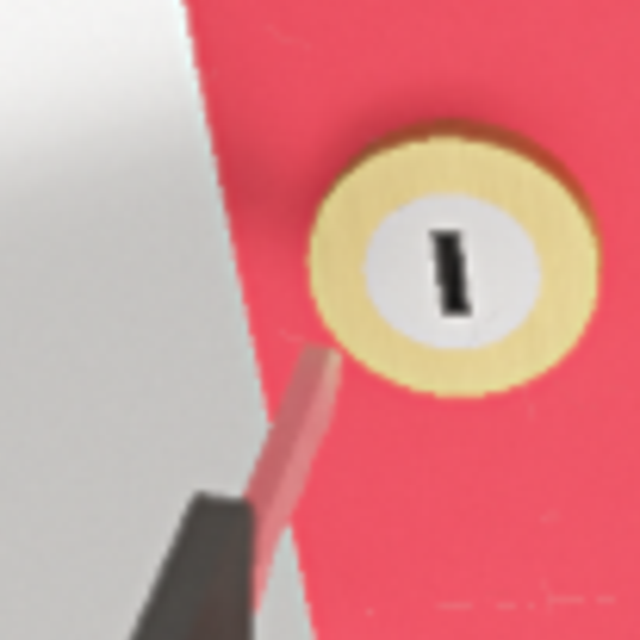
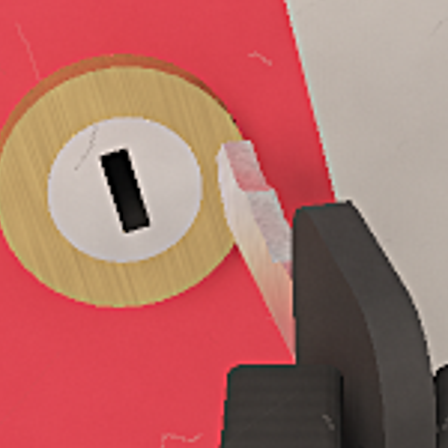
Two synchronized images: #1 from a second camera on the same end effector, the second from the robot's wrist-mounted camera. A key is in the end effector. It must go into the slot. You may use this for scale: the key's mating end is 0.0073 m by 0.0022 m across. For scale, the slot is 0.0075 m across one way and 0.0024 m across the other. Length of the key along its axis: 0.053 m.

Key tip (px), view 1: [325, 364]
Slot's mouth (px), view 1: [451, 273]
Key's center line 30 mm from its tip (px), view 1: [227, 613]
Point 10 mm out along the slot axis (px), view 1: [431, 349]
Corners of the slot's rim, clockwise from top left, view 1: [429, 230], [461, 228], [472, 315], [441, 317]
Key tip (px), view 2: [231, 166]
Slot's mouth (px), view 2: [125, 191]
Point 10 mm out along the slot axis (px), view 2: [141, 239]
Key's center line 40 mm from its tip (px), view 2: [356, 408]
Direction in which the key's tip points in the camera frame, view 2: [-0.27, -0.55, 0.79]
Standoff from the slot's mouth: 7.4 mm
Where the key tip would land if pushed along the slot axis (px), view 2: [215, 132]
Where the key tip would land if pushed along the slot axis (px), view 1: [343, 309]

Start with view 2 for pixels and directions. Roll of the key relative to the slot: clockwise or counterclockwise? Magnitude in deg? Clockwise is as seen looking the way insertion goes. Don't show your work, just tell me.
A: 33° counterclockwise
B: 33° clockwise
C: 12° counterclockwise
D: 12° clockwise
D

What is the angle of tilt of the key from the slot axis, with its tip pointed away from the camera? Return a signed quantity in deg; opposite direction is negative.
-2

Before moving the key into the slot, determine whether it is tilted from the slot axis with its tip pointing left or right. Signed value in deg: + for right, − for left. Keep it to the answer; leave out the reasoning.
-1

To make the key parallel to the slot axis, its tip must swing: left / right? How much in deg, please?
Right, 1°

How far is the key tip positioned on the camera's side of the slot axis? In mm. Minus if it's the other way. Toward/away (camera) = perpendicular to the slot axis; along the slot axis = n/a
2.0

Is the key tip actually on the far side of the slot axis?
No

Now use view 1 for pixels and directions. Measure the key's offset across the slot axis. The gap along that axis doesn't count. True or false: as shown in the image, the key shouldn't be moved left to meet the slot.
True
